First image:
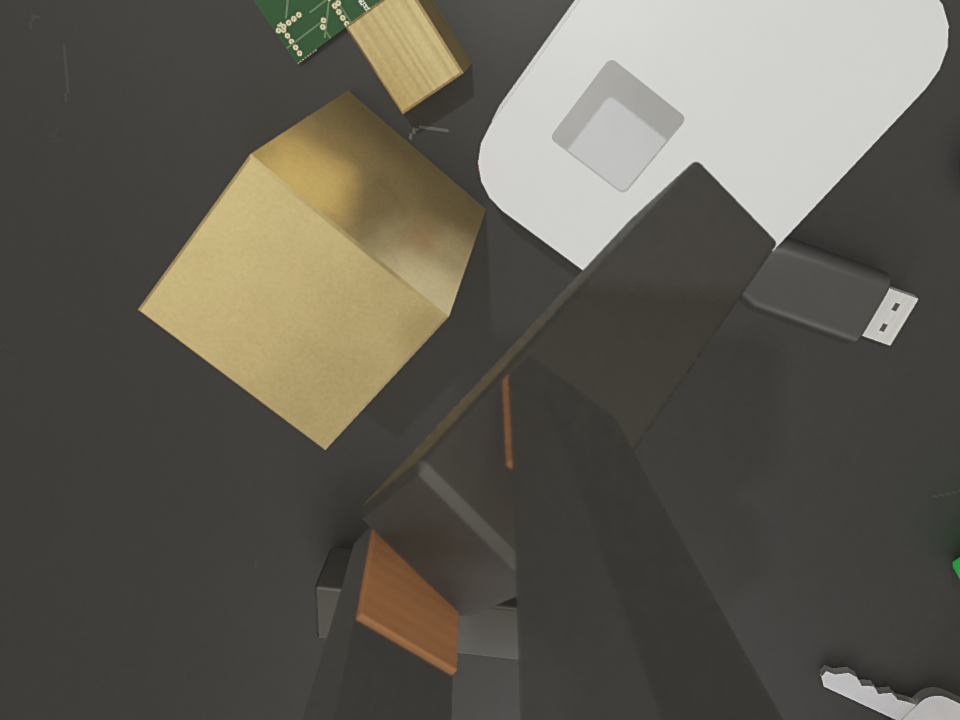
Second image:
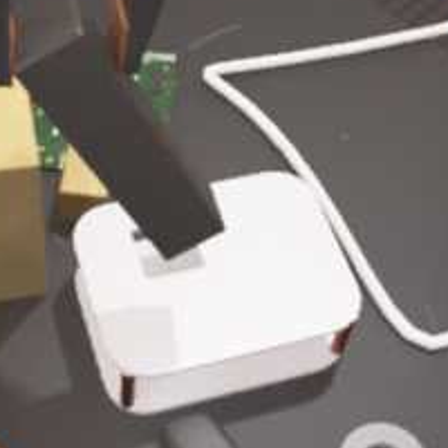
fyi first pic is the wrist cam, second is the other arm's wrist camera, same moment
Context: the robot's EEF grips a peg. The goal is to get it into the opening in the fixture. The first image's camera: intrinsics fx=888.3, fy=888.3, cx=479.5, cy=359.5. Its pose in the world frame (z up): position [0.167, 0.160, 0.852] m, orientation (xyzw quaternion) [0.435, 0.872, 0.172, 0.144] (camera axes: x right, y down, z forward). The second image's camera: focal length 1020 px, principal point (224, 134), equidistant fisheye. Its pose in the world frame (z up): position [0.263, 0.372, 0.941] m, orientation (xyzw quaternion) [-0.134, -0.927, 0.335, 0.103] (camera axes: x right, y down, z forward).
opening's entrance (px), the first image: (617, 128)
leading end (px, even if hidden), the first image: (701, 230)
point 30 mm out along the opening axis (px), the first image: (623, 158)
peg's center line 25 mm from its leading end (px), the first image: (643, 301)
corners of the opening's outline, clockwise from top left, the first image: (610, 56), (687, 118), (623, 195), (549, 138)
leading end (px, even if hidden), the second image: (190, 225)
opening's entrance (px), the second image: (167, 248)
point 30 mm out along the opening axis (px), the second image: (172, 195)
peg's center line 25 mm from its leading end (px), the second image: (151, 174)
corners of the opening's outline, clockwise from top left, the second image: (128, 229), (187, 217), (206, 266), (145, 280)
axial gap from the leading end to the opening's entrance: 38.4 mm
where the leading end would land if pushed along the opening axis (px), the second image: (182, 292)
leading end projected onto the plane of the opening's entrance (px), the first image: (680, 179)
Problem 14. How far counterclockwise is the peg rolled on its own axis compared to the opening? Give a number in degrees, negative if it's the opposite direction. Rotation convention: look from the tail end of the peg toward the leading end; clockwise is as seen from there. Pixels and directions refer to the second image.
-3
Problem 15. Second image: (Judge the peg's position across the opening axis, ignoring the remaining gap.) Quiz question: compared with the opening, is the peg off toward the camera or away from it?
Toward it
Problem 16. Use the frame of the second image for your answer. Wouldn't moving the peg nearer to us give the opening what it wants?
No
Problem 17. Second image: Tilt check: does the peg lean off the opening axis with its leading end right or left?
right
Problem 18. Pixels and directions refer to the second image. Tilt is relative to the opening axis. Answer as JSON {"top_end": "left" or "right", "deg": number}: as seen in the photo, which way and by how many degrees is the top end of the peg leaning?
{"top_end": "left", "deg": 31}
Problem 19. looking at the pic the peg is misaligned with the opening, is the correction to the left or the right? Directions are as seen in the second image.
to the left
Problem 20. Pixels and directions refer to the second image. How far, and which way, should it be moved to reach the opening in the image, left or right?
6.6 mm left
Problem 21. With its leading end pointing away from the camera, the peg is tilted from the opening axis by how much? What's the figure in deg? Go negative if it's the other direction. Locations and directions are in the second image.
-2
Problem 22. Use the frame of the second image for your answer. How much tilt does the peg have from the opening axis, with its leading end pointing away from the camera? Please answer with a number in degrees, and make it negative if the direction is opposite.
-2
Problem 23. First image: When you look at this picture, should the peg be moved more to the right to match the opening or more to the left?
left
